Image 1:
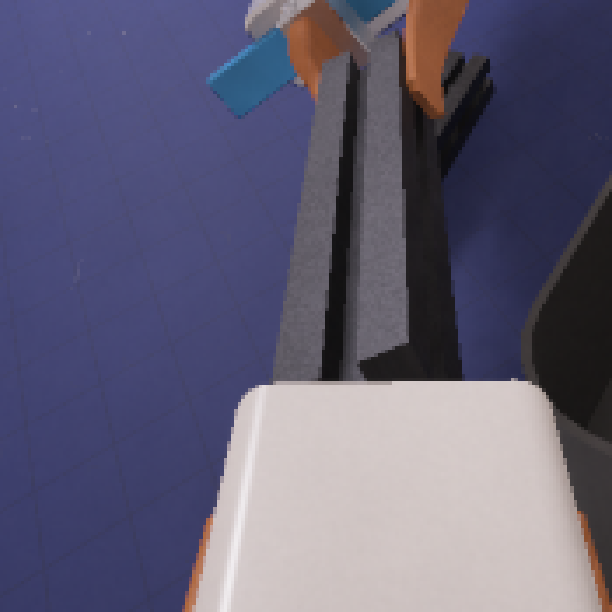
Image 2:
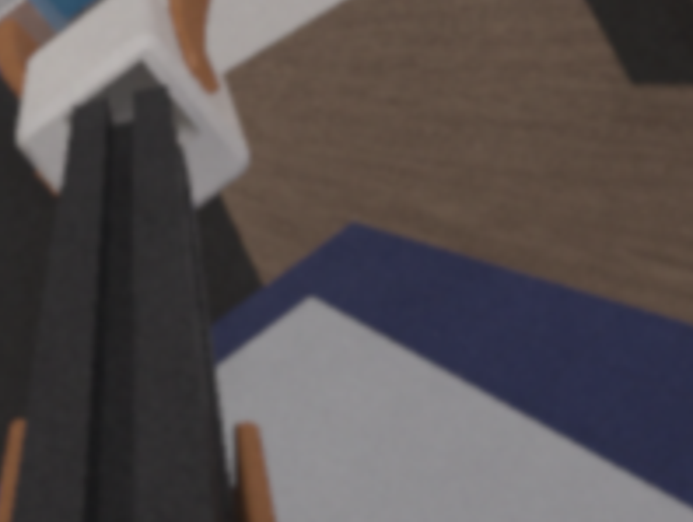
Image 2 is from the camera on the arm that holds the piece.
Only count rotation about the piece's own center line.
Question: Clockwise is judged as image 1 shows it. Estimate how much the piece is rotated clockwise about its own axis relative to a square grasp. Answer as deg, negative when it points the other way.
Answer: 13
